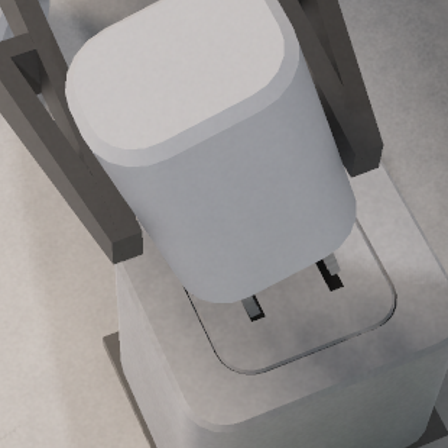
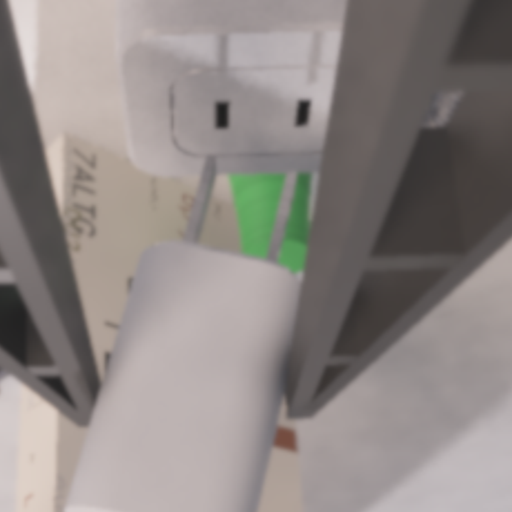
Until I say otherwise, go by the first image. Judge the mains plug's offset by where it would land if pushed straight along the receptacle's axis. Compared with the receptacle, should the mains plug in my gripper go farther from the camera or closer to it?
It should go farther from the camera.
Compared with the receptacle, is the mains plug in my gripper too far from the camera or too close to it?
It's too close to the camera.
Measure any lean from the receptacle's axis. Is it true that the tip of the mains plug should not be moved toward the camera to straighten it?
No
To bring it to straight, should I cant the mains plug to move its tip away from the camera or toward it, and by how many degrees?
Tip toward the camera, 7°
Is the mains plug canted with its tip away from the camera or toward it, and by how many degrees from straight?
Tip away from the camera, 7°
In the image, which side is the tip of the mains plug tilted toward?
Right
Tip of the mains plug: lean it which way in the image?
Left
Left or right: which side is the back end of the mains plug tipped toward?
Left
